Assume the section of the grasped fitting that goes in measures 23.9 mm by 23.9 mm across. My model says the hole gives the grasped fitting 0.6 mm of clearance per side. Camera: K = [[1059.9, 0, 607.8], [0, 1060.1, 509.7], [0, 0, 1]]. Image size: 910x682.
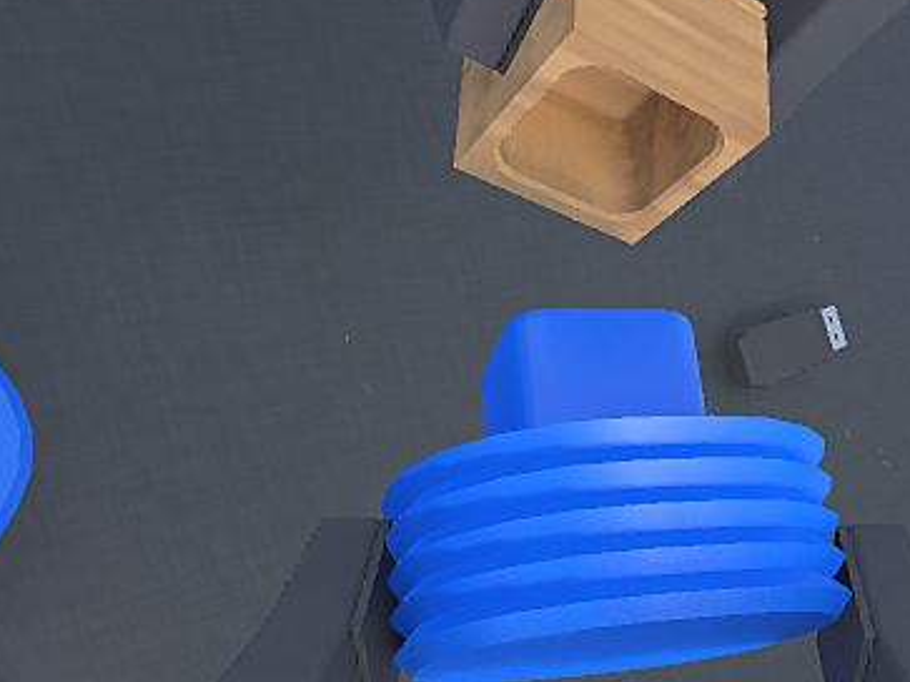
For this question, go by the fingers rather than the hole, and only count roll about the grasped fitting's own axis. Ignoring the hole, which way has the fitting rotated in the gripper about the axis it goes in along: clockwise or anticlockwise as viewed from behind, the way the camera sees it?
clockwise
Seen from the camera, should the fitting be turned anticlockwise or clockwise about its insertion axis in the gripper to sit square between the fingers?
Anticlockwise
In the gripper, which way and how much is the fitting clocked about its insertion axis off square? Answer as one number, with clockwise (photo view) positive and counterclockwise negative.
17°
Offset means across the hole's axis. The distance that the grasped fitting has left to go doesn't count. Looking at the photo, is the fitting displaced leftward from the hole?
Yes
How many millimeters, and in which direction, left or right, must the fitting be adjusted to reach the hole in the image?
3 mm, right
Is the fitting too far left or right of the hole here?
left
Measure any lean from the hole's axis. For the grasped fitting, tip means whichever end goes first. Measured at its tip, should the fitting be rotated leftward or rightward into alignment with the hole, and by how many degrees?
Rightward, 9°
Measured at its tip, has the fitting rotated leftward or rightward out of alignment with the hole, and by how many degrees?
Leftward, 9°
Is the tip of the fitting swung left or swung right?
It's swung left.
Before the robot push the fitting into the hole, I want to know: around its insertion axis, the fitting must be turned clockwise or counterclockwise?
Clockwise
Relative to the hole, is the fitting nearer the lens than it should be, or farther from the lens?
Nearer
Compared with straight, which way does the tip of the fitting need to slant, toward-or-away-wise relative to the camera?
Away from the camera
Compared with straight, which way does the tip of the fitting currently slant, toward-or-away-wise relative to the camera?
Toward the camera
